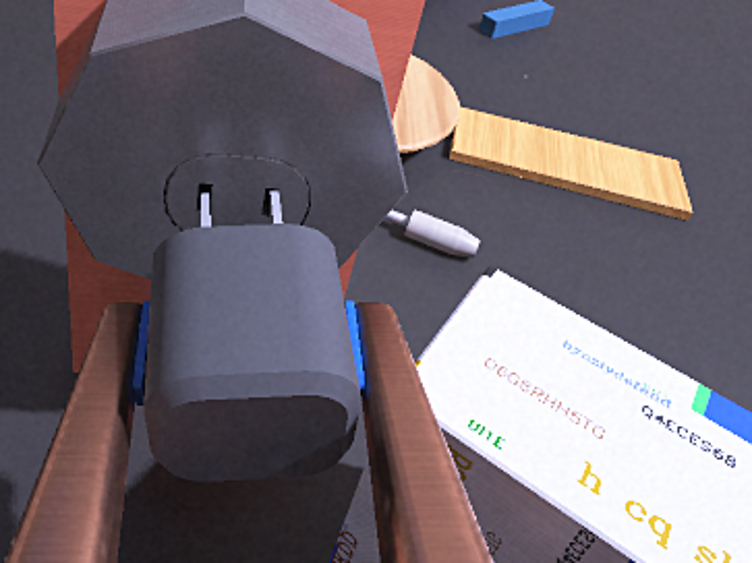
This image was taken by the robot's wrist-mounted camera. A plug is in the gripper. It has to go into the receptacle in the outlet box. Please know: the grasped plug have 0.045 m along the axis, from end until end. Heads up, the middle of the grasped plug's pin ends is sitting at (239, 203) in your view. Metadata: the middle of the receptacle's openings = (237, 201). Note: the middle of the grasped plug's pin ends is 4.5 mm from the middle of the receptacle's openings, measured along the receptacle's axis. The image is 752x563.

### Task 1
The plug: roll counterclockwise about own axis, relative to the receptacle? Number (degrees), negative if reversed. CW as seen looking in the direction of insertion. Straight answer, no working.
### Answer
6
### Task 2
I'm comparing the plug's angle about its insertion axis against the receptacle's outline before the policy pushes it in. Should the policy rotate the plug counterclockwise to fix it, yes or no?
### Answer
No.
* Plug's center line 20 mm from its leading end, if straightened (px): (239, 286)
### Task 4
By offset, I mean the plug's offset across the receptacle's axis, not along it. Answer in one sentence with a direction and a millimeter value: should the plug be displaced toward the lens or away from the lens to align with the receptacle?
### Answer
It should be displaced 4 mm away from the lens.
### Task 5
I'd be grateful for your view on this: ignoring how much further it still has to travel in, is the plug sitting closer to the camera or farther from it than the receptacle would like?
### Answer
closer
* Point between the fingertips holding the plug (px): (248, 310)
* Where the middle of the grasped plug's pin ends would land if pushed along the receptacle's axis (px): (239, 187)
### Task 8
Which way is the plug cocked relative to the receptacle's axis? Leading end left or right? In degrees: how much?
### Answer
3 degrees left
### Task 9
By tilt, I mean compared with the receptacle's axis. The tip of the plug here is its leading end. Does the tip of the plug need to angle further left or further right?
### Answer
Further right
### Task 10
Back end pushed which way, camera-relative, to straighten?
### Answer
Toward the camera.
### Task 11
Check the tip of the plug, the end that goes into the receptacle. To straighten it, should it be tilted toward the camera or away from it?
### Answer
Away from it
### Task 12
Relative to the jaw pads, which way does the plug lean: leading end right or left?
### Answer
Left
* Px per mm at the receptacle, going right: 5.2
